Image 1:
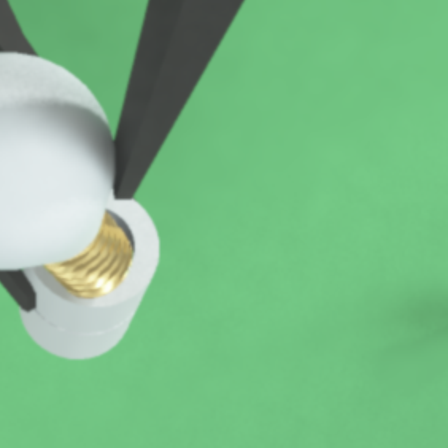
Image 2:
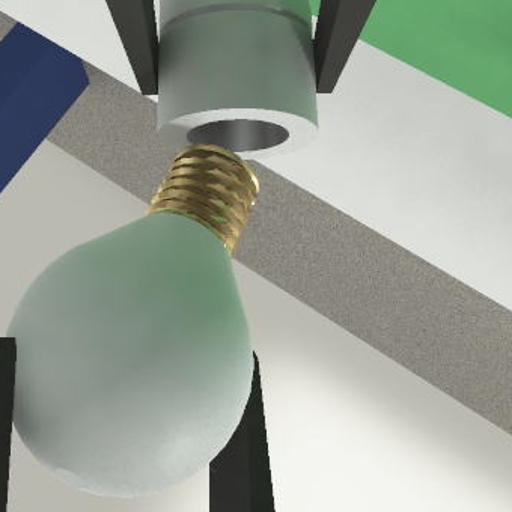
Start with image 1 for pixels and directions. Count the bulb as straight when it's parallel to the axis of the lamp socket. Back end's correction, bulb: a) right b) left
a

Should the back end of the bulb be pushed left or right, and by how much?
Right, 31.5°

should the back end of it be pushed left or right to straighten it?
right

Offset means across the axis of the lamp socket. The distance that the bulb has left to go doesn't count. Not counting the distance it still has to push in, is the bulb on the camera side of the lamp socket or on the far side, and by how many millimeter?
On the camera side, 6.6 mm.

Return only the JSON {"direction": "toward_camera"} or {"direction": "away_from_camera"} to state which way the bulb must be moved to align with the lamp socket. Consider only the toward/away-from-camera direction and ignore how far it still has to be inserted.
{"direction": "away_from_camera"}

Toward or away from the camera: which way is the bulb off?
Toward the camera

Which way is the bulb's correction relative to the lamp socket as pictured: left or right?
Left

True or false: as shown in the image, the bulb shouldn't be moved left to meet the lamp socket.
False
